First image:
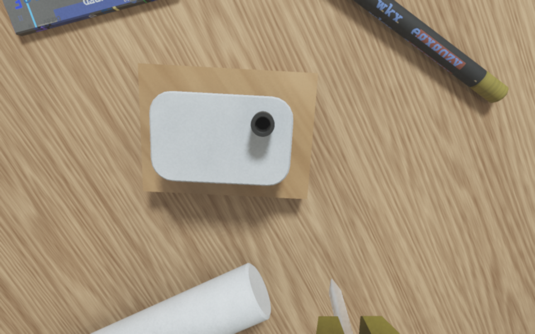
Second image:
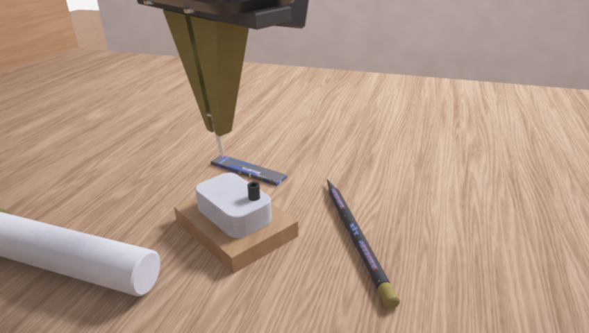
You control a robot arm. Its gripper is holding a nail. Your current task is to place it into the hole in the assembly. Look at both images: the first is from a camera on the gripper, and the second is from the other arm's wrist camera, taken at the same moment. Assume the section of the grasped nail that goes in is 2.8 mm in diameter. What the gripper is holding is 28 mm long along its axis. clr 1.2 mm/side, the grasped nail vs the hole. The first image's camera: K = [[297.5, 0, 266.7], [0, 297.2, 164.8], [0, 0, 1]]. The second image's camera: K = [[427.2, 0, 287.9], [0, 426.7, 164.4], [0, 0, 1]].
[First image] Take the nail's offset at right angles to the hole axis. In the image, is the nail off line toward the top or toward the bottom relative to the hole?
Toward the bottom
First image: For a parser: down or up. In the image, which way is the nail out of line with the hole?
down
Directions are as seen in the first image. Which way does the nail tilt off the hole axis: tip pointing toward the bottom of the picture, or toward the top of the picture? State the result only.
up
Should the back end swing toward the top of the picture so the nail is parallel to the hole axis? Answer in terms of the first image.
yes
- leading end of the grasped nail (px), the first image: (331, 279)
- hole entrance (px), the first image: (262, 124)
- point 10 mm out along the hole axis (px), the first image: (262, 127)
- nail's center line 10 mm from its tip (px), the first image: (340, 312)
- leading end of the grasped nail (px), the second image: (223, 157)
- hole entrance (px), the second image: (253, 184)
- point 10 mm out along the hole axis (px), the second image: (252, 171)
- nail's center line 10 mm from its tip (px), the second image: (219, 142)
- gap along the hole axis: 40 mm
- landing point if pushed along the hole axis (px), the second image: (229, 215)
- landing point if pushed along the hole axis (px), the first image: (308, 214)
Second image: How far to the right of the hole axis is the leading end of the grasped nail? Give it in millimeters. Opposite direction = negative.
-17
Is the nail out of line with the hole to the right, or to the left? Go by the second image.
left
